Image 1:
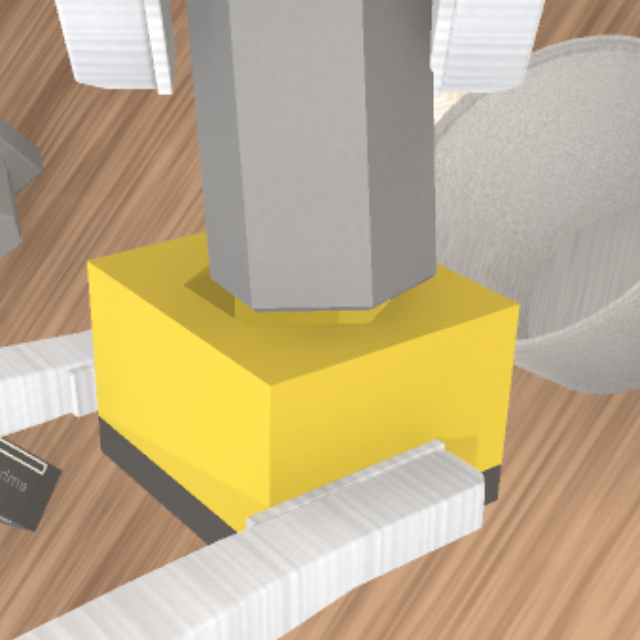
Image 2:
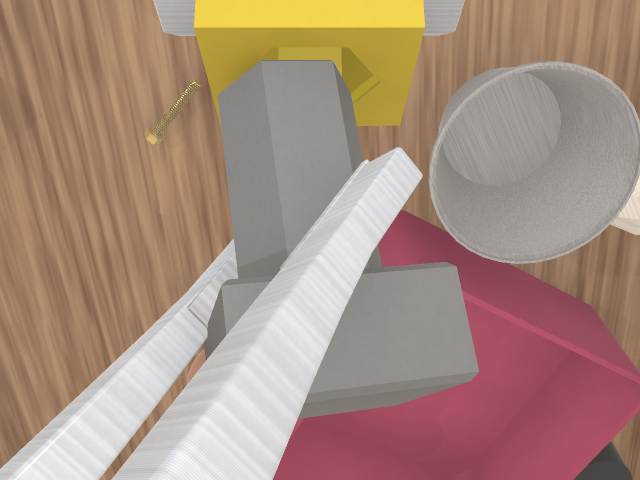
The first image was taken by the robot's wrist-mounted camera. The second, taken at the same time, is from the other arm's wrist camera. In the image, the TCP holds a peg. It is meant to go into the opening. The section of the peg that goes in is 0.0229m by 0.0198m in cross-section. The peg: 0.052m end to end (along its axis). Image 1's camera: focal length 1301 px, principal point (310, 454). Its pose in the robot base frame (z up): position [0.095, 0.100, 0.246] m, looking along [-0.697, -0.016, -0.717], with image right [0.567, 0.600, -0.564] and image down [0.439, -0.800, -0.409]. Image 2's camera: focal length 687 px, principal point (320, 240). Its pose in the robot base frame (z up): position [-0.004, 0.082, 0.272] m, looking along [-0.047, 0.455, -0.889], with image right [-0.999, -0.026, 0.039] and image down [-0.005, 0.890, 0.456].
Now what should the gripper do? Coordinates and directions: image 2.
Tilt the peg's tail end 7.8° left, pivoting on its tip. Turn it 12.5° counterclockwise, as seen from its tail end. Shift the peg 4.1 mm right. Then guide it straight in.
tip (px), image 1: (322, 280)
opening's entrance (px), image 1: (297, 281)
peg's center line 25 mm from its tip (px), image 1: (309, 22)
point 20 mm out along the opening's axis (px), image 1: (301, 89)
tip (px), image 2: (285, 91)
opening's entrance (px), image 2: (310, 82)
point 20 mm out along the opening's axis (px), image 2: (310, 193)
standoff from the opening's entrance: 1.6 mm
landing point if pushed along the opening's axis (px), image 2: (285, 83)
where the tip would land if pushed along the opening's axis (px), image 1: (322, 295)

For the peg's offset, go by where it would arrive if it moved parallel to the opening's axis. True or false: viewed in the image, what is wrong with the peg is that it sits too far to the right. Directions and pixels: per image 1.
True

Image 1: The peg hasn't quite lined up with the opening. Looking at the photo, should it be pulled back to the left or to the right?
It should be pulled back to the left.

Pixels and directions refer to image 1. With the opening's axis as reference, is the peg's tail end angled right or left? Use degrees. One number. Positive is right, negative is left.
-4.3

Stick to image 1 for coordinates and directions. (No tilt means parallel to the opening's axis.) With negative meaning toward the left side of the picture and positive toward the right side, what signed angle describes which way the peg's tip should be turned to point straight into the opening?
-4.3°
